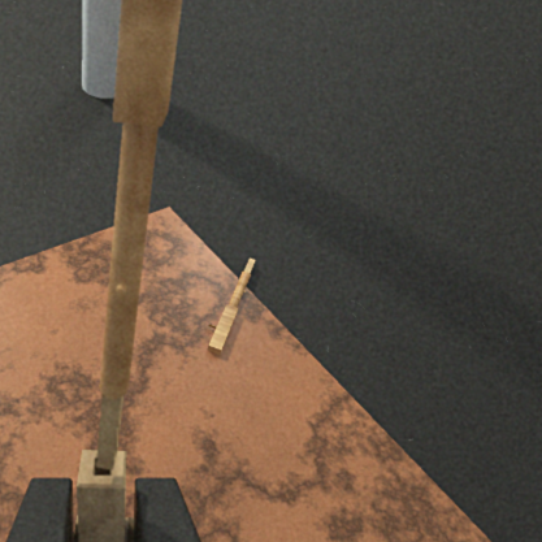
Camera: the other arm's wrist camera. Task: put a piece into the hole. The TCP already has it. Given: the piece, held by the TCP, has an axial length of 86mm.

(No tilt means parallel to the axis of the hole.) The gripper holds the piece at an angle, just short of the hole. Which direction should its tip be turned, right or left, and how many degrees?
Right, 4.3 degrees
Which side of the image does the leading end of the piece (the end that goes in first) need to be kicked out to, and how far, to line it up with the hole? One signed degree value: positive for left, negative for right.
-4.3°
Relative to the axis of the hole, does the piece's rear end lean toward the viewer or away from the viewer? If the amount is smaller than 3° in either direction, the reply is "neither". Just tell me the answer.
toward
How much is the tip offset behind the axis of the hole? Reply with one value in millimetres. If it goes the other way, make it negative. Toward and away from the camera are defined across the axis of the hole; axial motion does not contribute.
-2
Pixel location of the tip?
(106, 459)
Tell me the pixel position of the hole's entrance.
(102, 466)
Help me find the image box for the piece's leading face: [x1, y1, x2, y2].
[95, 448, 117, 470]
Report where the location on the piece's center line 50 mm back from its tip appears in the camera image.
(142, 110)
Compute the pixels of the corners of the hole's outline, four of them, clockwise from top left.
(94, 457), (112, 458), (110, 476), (92, 475)
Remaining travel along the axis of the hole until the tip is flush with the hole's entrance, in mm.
3 mm
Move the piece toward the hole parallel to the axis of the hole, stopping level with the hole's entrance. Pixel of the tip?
(106, 475)
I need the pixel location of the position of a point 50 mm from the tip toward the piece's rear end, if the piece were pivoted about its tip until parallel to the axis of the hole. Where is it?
(104, 100)
